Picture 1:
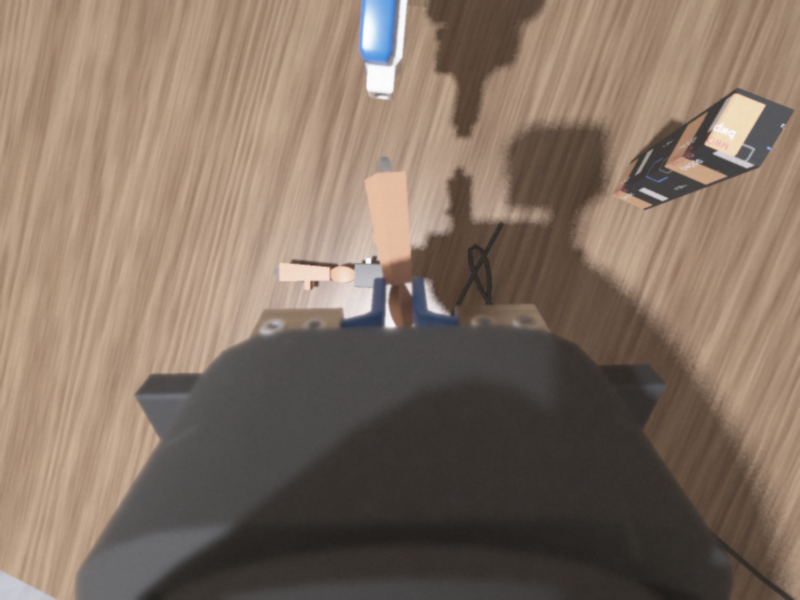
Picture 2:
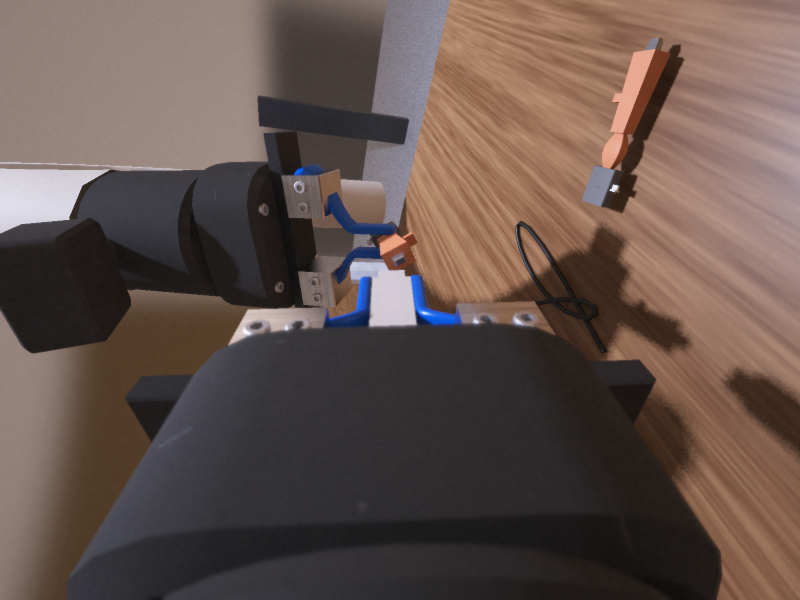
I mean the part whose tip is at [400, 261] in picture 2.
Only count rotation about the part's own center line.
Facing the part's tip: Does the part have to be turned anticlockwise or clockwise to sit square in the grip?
clockwise

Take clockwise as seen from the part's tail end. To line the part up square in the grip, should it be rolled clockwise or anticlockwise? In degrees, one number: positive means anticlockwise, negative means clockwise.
24

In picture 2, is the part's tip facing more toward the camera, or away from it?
toward

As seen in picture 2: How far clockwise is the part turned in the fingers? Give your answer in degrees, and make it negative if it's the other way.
-24
